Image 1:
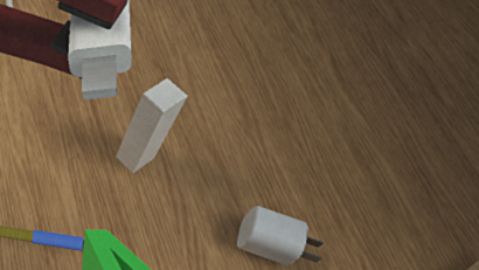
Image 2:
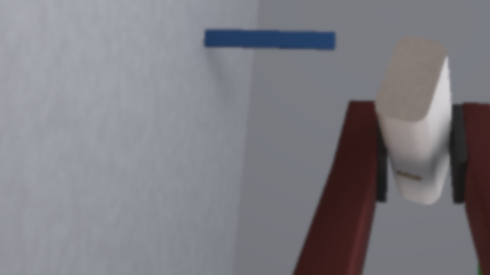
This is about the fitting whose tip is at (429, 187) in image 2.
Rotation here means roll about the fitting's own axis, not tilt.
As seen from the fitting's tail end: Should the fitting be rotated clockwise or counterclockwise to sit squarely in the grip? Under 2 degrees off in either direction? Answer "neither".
counterclockwise
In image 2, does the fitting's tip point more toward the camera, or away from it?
away
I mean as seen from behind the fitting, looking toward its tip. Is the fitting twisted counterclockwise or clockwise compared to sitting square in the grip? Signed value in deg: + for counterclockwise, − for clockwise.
-17
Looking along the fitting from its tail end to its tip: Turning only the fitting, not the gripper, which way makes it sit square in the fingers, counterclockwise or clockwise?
counterclockwise
